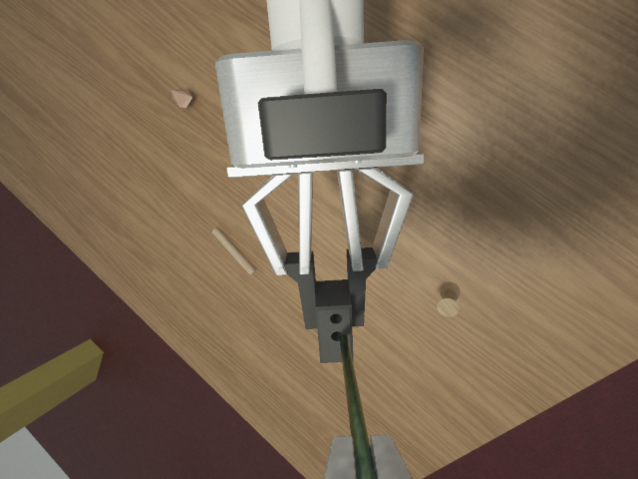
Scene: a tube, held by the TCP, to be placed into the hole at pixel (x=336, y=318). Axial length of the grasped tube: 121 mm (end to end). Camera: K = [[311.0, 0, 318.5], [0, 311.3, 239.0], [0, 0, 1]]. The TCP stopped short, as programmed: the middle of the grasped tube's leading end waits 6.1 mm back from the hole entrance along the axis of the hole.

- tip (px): (343, 338)
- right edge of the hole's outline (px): (342, 318)
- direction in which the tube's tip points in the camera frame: [0.02, -0.02, 1.00]
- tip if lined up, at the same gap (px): (336, 325)
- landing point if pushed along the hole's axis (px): (343, 332)
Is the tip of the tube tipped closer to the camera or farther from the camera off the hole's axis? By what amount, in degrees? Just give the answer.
farther, 22 deg
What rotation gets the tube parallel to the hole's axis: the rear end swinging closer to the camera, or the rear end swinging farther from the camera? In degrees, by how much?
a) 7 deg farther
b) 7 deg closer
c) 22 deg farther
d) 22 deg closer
c
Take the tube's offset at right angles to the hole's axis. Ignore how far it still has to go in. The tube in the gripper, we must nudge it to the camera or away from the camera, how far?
To the camera, 11 mm.
